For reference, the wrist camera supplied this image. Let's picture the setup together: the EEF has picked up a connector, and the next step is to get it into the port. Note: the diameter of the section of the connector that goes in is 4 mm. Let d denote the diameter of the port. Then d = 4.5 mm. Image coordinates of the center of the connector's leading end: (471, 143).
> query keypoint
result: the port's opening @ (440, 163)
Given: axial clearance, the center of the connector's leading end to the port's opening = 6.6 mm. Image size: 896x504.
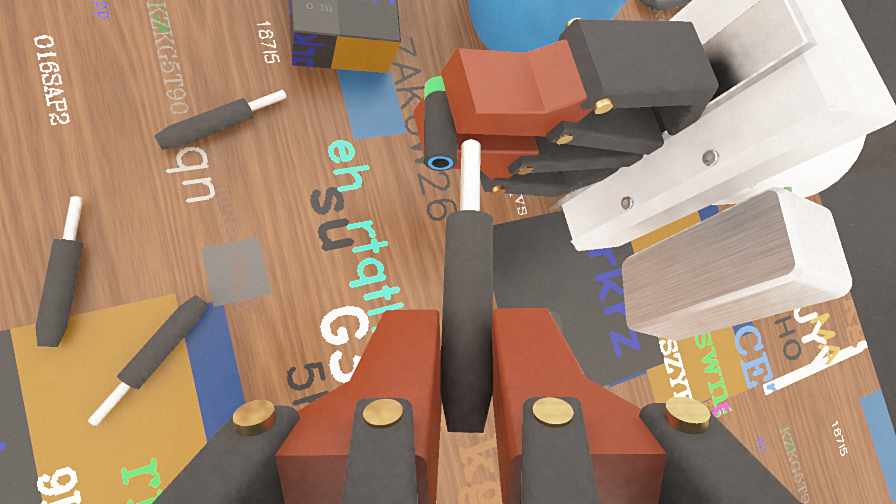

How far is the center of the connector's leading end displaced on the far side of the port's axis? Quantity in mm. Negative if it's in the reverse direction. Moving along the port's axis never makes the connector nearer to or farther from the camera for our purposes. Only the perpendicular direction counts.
-18
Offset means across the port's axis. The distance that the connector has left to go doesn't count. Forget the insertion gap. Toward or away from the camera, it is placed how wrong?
Too much toward the camera
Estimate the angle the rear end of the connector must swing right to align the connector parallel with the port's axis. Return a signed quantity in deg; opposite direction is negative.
2
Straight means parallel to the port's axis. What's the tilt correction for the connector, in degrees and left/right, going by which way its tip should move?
2° left
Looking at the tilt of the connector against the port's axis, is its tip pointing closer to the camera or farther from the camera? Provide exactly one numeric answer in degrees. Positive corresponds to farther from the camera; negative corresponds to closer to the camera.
0
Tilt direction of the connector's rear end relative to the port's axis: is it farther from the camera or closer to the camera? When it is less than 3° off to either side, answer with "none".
none
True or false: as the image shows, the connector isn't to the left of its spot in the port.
True
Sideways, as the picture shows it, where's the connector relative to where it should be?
Too far right
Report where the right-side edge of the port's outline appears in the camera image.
(449, 162)
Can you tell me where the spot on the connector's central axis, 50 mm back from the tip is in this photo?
(466, 385)
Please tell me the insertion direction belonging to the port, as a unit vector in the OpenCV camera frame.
[0.00, -0.93, 0.36]
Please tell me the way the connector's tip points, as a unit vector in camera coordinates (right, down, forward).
[0.03, -0.93, 0.36]
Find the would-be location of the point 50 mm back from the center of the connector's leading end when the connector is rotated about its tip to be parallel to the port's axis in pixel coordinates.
(477, 385)
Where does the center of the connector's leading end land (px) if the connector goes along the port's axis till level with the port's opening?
(470, 117)
